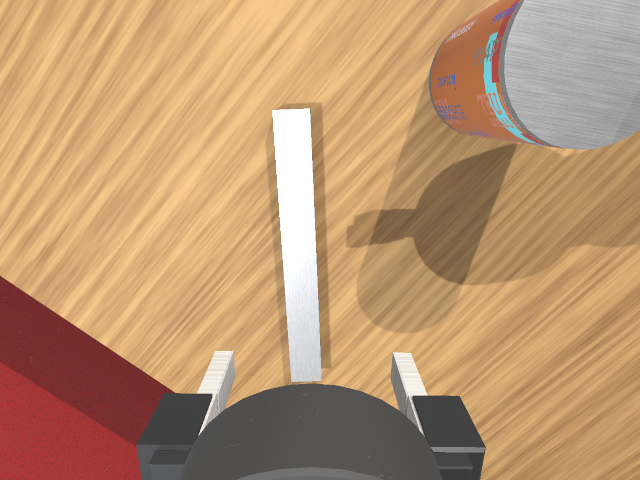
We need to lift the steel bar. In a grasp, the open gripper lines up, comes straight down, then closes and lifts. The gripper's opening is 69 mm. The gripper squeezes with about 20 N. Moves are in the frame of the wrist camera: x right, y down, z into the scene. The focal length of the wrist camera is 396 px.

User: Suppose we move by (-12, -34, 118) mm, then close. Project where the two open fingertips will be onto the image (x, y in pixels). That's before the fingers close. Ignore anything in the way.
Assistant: (252, 268) and (345, 269)

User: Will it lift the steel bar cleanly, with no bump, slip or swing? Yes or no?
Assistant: Yes

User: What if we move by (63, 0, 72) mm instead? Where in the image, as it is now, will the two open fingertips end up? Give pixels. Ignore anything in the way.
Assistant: (360, 327) and (471, 328)

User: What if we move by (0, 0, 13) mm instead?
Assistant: (240, 354) and (386, 356)

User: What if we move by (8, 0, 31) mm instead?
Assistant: (262, 344) and (395, 346)

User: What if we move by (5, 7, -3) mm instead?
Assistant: (243, 382) and (402, 384)

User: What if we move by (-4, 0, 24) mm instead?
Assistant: (236, 348) and (374, 350)

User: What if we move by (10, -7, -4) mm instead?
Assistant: (254, 351) and (415, 353)

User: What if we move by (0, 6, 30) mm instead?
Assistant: (247, 357) and (380, 359)

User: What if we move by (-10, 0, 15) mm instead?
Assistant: (220, 353) and (365, 355)
